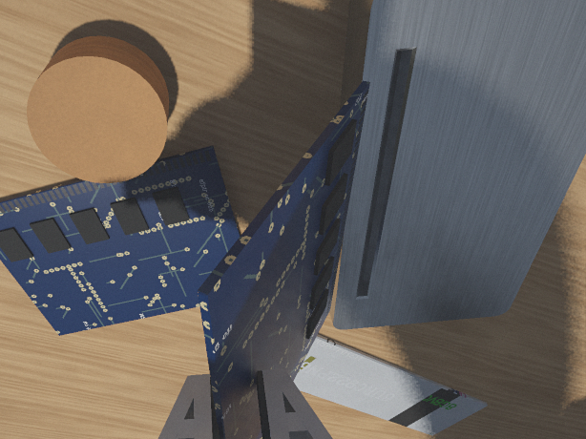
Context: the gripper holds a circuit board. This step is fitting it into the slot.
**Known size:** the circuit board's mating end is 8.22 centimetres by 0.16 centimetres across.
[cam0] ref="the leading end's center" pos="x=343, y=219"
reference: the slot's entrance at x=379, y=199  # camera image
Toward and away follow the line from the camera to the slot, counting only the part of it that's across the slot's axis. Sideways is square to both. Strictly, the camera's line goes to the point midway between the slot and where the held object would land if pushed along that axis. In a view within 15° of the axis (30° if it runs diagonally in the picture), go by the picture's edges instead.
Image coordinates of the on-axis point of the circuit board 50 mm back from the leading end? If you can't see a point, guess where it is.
x=260, y=360
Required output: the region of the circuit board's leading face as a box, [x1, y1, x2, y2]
[326, 88, 369, 306]
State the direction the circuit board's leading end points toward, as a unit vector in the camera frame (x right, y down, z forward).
[0.54, -0.60, 0.59]
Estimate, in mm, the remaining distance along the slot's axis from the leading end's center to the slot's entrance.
5.8 mm
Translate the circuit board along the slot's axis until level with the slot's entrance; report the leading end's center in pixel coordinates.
x=337, y=207
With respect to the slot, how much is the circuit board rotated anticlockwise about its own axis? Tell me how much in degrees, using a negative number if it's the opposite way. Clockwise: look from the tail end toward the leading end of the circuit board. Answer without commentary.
-2.1
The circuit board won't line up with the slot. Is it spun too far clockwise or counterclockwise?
It's spun 2.1° too far clockwise.
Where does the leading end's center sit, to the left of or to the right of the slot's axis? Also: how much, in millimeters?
left, 11.3 mm
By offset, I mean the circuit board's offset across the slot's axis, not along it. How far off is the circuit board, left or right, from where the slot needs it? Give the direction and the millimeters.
11.3 mm left
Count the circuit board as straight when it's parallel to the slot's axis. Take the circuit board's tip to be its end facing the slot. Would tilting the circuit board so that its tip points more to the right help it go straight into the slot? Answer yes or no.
no
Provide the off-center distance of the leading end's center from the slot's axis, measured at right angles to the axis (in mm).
12.0 mm
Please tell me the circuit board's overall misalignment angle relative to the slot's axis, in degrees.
35.1°
